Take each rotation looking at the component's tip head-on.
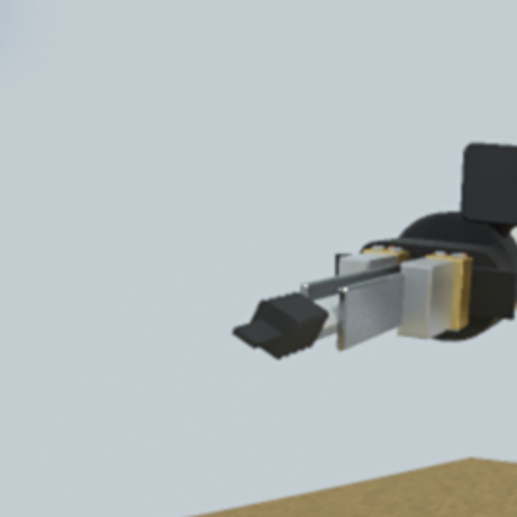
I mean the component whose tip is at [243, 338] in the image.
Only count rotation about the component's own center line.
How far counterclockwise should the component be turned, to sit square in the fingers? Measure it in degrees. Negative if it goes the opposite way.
25.6
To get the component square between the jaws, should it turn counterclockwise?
yes
